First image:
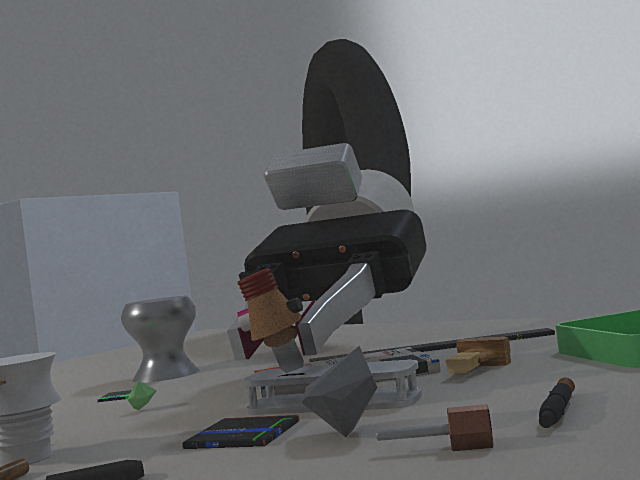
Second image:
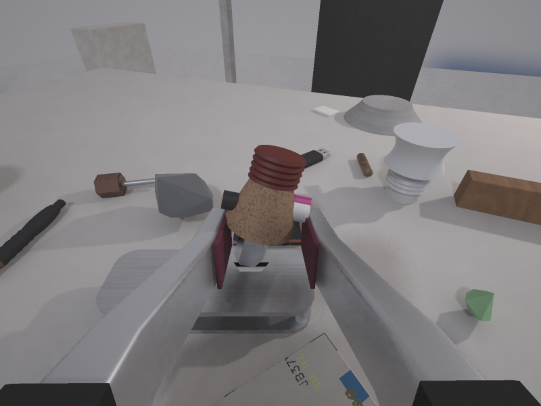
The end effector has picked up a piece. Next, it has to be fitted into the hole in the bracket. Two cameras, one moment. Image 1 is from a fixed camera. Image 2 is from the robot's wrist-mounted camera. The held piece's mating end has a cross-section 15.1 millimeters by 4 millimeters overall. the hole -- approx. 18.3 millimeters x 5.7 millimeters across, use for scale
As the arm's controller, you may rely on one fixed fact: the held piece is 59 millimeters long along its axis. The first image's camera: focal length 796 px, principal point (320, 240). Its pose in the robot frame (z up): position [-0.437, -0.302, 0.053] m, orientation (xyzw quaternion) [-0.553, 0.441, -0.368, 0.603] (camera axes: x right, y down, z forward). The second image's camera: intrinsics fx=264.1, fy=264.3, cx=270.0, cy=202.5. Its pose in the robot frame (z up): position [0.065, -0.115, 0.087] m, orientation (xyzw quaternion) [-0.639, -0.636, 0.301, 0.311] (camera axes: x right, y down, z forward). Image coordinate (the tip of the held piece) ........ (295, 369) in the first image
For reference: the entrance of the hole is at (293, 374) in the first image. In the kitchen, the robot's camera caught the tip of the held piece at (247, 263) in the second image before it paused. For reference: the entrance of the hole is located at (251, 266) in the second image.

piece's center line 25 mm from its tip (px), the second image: (259, 223)
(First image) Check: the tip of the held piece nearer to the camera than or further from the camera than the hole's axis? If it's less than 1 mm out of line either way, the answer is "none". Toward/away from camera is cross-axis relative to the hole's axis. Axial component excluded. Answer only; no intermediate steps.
none
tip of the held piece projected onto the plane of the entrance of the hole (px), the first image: (296, 374)
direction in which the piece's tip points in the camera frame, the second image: [-0.27, 0.83, 0.48]
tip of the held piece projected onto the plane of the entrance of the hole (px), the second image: (247, 267)
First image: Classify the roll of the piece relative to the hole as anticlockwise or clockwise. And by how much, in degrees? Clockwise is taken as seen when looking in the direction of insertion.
3 deg anticlockwise
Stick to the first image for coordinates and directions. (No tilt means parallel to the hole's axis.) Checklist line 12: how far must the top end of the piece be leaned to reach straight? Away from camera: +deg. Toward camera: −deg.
2°
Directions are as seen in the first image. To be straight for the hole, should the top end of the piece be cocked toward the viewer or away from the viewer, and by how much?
Away from the viewer, 2°
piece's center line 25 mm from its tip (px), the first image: (277, 329)
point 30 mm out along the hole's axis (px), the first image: (286, 322)
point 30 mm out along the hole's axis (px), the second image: (248, 223)
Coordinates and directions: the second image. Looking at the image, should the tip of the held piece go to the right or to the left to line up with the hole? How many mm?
2 mm right
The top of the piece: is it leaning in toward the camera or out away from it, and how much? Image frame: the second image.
Out away from the camera, 7 degrees
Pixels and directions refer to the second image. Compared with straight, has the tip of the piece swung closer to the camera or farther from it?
closer
